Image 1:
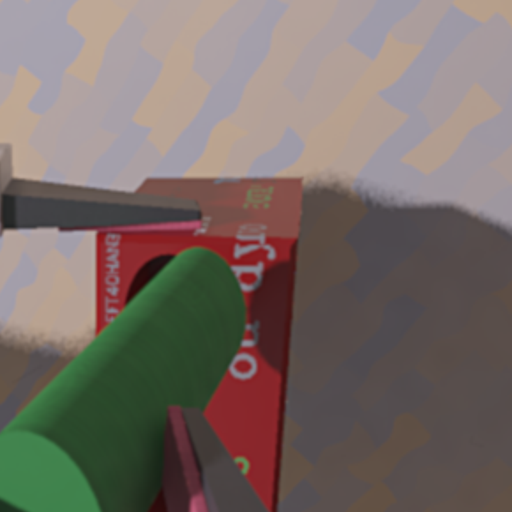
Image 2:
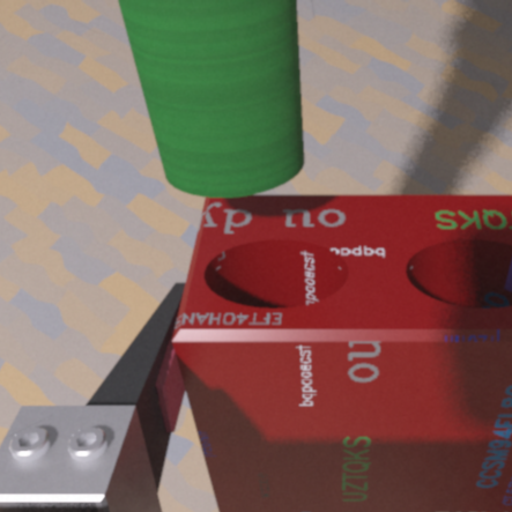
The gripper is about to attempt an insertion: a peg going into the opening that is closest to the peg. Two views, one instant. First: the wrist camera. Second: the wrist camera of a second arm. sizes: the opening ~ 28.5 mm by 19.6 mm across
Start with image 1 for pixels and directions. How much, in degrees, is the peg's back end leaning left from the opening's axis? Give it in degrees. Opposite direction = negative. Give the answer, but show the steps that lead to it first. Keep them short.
Leading end at (202, 311)
50 mm back along its center line: (137, 398)
If it were straight, that would be at (170, 401)
The difference has a component of 31.7 px left
At about 6.4 px/mm, that's 31.7 / 6.4 = 5.0 mm
Its back end leans asin(5.0 / 50) = 6° that way, so its leading end points right
So: 6

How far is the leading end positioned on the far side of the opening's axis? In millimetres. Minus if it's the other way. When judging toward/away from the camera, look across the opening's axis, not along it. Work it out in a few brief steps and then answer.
Image 1: leading end at (202, 311), opening at (167, 316)
Image 2: leading end at (235, 165), opening at (276, 272)
Let g be the gap along the axis, d the offset away from image 1's camera, and s the offset to the right in image 1
s ≈ 6.4 mm
In image 1 it looks -3.8 mm out along the axis: 0.31 g + 0.95 d - 0.04 s = -3.8
In image 2 it looks 20.4 mm out along the axis: 0.73 g - 0.31 d + 0.61 s = 20.4
Solving: g = 18.5 mm, d = -9.8 mm
So: -9.8

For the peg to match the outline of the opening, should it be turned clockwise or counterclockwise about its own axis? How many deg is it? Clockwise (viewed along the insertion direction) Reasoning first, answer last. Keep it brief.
Across its leading end, its midline runs from (161, 314) to (245, 307)
Matched to the opening, that would run from (160, 308) to (245, 313)
So it's rolled about 9° counterclockwise
So: clockwise, 9°

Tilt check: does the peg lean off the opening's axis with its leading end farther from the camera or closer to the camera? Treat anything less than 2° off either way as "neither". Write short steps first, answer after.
If it were straight, the peg would be seen about 17° from end-on
It's seen about 20° from end-on
Its back end leans 20 - 17 = 3° farther from the camera, so its leading end points closer to the camera
So: closer

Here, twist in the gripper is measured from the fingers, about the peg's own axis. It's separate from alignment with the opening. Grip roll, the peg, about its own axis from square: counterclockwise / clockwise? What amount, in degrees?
counterclockwise, 12°
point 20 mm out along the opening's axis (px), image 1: (154, 344)
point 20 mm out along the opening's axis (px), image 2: (269, 189)
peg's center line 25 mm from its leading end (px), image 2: (216, 41)
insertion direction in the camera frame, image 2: [0.00, 0.70, 0.71]
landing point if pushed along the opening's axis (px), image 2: (245, 240)
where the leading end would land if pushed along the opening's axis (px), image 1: (211, 286)

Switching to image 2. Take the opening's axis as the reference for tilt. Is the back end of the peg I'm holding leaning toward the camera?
Yes.

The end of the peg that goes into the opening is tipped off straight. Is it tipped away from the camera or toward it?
away
